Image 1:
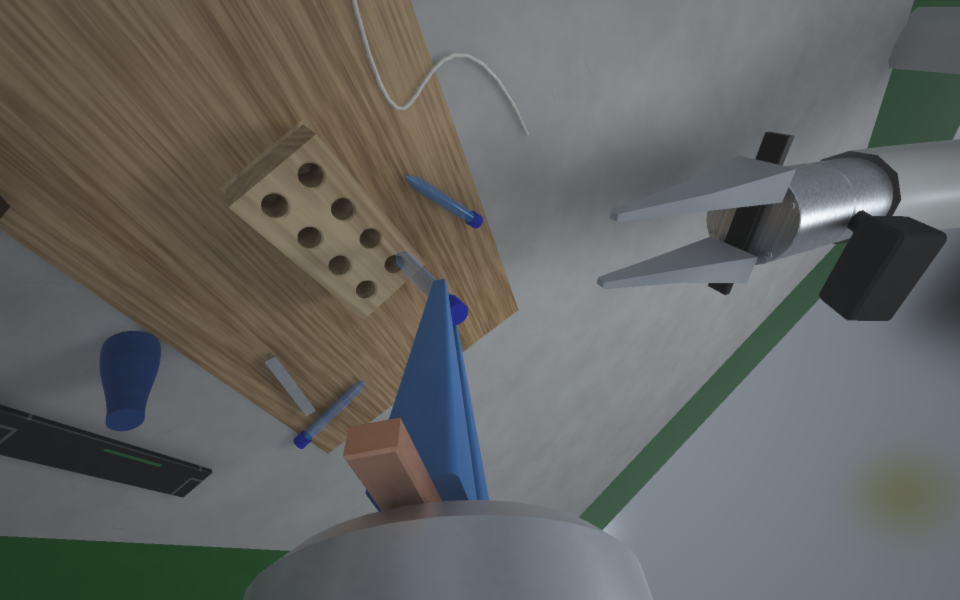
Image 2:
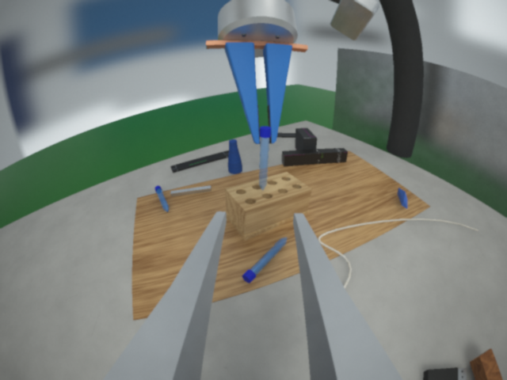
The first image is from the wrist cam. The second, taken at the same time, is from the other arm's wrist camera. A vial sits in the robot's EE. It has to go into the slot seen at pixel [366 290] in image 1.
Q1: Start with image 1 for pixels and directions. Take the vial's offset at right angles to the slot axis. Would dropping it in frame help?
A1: Yes
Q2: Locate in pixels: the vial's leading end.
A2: (398, 254)
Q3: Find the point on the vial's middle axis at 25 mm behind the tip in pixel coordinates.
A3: (416, 272)
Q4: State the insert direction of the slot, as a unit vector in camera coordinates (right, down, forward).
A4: [-0.51, -0.45, 0.73]
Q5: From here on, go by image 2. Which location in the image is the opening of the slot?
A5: (241, 191)
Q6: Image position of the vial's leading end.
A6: (262, 189)
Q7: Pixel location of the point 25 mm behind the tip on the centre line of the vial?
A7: (263, 168)
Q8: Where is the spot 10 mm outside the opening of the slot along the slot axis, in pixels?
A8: (240, 183)
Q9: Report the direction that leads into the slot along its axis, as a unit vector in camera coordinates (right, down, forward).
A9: [-0.03, 0.85, 0.53]
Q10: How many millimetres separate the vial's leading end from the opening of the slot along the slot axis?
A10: 14 mm
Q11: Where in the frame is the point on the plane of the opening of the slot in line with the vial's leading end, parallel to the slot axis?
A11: (262, 200)
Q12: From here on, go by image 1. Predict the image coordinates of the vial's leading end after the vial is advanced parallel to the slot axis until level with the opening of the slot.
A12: (389, 245)
